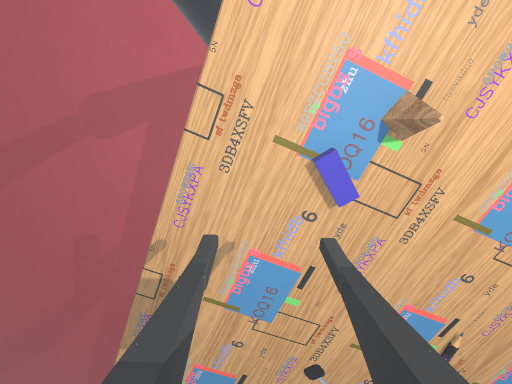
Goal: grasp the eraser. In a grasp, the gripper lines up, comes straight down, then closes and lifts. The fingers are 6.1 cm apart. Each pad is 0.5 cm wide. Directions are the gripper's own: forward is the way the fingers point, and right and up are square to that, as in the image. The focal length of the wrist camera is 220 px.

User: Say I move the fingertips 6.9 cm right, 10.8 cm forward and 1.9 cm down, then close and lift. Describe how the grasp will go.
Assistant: A finger catches its edge, and pushes it aside.
